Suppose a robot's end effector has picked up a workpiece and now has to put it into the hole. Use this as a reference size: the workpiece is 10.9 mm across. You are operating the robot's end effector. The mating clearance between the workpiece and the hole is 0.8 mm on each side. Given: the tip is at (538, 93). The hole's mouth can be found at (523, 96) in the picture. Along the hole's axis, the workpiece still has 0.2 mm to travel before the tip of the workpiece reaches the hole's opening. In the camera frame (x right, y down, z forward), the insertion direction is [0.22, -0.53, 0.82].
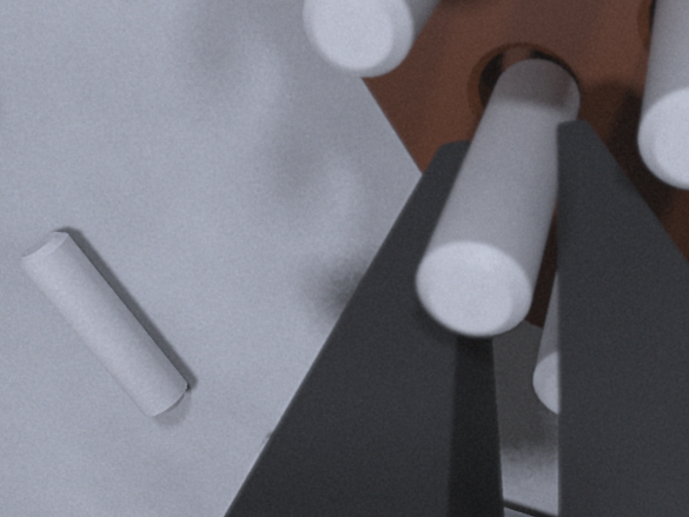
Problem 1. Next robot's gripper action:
Shift the workpiece 2 mm left and 1 mm away from the camera. Then push it straight in.
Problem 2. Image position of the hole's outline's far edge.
(509, 135)
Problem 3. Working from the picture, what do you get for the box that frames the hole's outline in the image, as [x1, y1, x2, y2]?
[476, 51, 571, 138]
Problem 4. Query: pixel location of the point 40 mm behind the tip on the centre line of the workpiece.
(478, 275)
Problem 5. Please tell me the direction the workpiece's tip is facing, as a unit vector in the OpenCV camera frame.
[0.22, -0.53, 0.82]
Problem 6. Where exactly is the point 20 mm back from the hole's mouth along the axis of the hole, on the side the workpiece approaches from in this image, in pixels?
(495, 173)
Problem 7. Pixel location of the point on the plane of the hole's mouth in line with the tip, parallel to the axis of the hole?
(538, 93)
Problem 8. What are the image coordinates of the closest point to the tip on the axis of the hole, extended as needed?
(523, 96)
